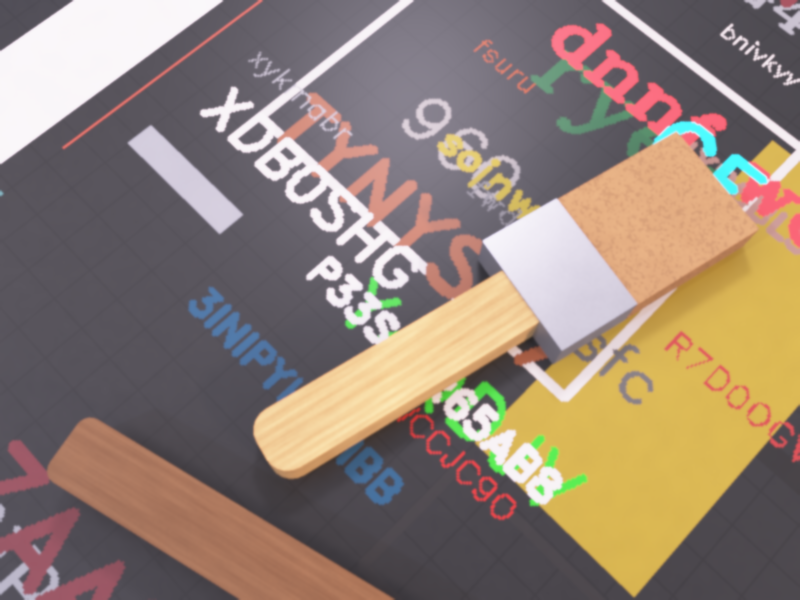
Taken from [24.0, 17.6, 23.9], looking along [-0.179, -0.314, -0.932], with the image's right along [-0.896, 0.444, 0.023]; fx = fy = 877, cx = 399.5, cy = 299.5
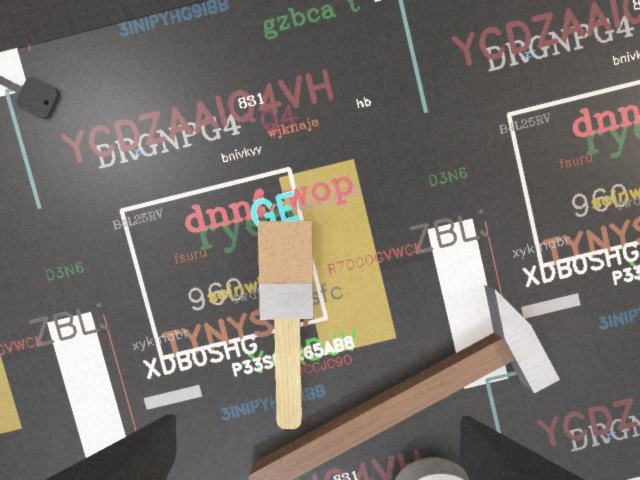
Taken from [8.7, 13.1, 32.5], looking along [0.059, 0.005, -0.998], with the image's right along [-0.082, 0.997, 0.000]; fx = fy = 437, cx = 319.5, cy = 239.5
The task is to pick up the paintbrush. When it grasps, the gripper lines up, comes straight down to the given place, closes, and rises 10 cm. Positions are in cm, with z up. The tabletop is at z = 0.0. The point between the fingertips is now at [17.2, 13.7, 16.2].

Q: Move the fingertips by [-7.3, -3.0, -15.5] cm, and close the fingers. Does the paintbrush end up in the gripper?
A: Yes

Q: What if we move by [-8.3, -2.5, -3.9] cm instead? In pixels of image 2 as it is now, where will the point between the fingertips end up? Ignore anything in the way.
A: [278, 214]

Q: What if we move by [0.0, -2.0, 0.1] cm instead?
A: [265, 433]

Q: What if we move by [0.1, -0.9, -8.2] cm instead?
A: [303, 362]

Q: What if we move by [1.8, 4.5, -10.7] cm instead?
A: [387, 384]

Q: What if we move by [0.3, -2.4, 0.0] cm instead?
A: [256, 439]

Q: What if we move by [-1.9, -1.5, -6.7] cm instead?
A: [293, 334]
